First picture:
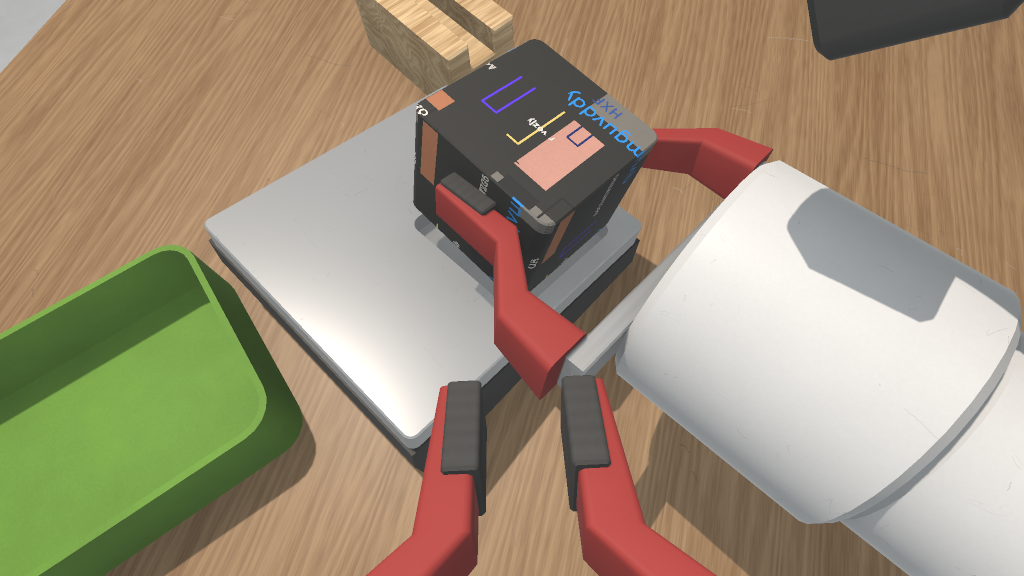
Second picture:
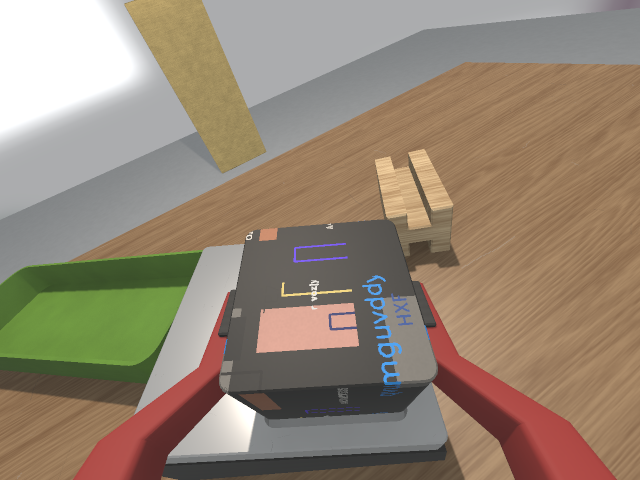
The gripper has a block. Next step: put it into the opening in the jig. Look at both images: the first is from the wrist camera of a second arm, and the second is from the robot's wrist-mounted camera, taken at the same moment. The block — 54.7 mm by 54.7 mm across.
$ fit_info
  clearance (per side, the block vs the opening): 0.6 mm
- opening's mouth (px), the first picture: (512, 226)
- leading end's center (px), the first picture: (513, 210)
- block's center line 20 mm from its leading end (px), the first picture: (524, 176)
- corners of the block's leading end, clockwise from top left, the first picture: (408, 201), (511, 132), (612, 219), (516, 304)
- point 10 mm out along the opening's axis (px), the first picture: (515, 209)
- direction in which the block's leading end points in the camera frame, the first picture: [-0.18, 0.46, 0.87]
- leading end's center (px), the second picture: (330, 341)
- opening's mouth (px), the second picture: (331, 352)
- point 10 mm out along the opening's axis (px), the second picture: (330, 341)
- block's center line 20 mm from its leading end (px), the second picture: (327, 322)
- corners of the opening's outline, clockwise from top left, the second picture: (276, 304), (381, 296), (410, 420), (262, 428)
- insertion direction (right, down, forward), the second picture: [0.09, 0.73, 0.67]
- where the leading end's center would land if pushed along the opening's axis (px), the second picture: (331, 350)
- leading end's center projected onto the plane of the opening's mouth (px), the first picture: (511, 225)
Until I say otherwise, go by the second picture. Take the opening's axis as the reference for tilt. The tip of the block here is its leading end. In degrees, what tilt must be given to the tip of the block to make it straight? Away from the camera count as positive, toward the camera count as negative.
-7°
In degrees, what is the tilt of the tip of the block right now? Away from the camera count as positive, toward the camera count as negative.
+7°
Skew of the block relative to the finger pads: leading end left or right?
right
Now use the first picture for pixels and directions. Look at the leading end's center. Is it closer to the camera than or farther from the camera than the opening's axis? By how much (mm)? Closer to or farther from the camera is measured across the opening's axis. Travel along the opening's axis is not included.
0.3 mm farther
